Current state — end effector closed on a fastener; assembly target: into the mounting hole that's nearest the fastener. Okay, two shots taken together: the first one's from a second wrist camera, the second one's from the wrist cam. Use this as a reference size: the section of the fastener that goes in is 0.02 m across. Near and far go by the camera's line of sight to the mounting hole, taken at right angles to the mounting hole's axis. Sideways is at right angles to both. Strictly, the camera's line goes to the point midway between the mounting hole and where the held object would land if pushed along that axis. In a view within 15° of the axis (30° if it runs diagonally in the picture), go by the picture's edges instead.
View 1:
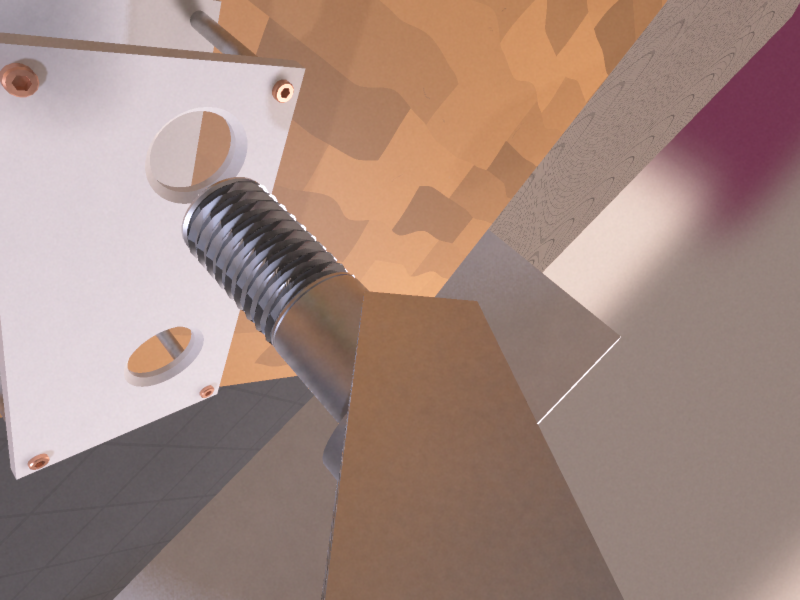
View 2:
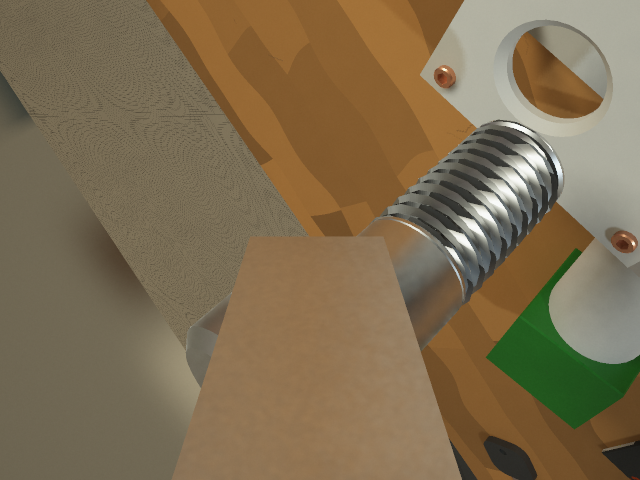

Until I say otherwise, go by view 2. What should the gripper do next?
Shift the fastener 7.1 mm up in the image. Then slide it straight in.
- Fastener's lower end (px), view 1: [224, 215]
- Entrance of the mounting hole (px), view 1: [199, 158]
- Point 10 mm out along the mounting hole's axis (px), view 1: [223, 182]
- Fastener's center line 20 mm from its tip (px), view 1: [282, 277]
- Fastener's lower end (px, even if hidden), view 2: [515, 165]
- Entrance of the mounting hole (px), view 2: [549, 81]
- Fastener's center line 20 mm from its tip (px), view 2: [452, 228]
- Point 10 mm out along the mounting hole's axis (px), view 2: [522, 105]
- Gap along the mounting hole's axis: 21.9 mm
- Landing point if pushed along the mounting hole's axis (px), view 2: [574, 107]
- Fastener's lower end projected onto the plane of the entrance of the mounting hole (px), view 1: [170, 157]

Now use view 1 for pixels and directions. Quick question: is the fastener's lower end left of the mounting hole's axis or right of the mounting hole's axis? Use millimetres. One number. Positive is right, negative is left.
-4.7

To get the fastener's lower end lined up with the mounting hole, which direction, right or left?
Right
